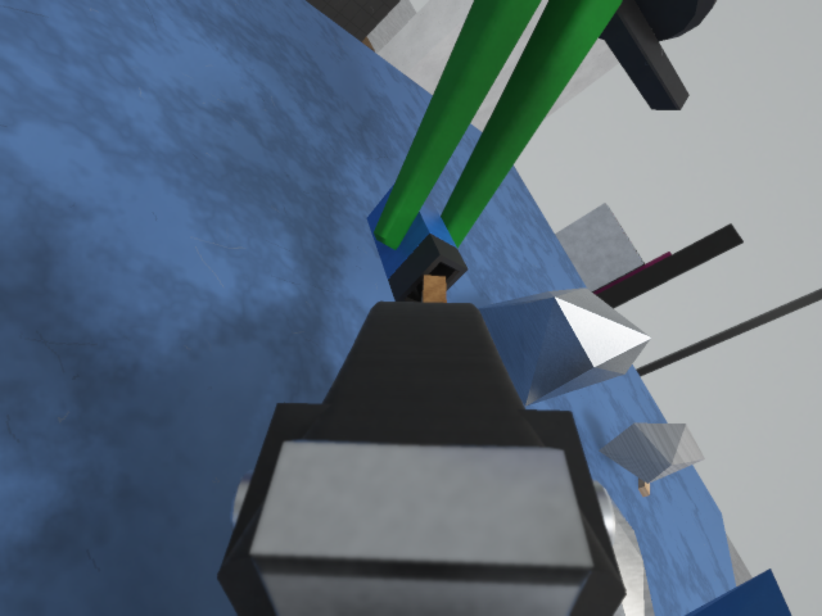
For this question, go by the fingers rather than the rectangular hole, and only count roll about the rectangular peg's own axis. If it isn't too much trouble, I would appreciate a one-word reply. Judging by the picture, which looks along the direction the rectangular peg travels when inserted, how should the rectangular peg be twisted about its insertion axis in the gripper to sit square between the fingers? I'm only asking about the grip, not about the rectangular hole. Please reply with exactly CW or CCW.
CCW
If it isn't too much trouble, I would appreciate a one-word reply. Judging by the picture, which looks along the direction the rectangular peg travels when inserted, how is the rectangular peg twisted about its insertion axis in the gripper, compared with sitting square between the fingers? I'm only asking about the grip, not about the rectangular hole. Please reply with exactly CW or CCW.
CW
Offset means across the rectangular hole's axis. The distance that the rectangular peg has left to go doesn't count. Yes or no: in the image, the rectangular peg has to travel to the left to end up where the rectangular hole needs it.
No
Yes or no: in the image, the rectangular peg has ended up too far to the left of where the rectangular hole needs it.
Yes
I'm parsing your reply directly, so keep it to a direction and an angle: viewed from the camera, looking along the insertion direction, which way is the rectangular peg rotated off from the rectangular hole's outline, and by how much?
counterclockwise 35°
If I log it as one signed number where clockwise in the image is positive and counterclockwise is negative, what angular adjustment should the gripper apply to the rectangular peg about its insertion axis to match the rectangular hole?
35°
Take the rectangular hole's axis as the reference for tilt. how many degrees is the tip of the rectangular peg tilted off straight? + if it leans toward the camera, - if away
-15°
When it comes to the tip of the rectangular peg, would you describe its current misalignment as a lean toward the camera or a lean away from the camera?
Away
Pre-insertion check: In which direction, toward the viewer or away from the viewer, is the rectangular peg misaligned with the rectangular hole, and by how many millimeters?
Away from the viewer, 1 mm
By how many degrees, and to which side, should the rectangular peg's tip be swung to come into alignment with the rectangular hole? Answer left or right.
13 degrees, left
